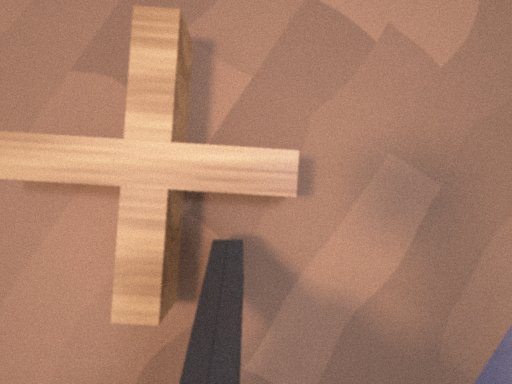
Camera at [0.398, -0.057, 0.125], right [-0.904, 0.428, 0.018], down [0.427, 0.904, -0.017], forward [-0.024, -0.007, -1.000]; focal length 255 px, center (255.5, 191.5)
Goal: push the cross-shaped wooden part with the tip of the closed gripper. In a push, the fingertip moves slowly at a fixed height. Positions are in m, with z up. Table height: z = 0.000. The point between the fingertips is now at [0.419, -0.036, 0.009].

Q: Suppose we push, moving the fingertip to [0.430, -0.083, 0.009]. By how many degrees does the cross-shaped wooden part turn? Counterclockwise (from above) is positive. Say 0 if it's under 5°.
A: 0

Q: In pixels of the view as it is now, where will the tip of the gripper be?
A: [163, 174]

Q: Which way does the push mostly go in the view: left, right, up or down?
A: up

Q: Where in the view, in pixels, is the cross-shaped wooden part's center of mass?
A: [157, 167]

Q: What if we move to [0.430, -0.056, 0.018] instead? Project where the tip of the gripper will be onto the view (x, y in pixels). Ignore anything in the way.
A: [183, 231]

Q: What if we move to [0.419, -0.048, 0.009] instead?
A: [217, 233]

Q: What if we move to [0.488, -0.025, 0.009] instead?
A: [98, 349]
